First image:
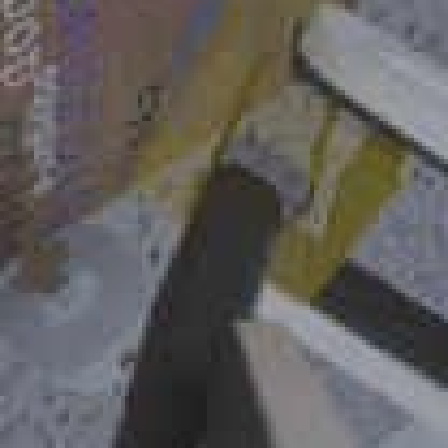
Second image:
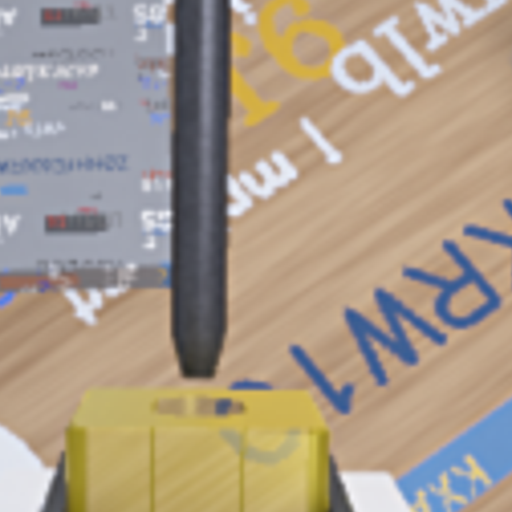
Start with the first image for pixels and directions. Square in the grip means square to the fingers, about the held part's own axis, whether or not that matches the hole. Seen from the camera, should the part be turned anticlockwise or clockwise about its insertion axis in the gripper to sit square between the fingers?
Anticlockwise

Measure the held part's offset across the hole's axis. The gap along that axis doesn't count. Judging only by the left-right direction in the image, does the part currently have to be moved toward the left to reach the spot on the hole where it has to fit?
No

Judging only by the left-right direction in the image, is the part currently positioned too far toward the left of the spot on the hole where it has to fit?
Yes
